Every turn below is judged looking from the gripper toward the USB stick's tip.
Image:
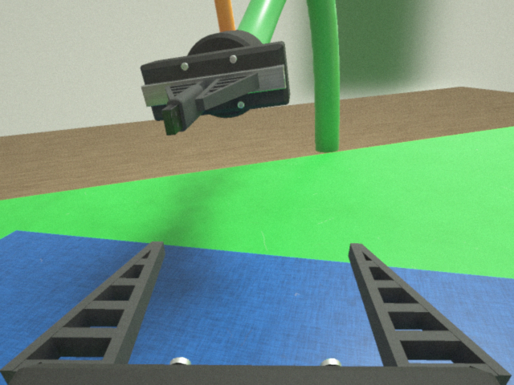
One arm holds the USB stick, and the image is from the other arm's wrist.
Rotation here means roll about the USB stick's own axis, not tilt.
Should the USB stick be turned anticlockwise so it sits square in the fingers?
no

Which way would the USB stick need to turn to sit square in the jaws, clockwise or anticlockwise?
clockwise
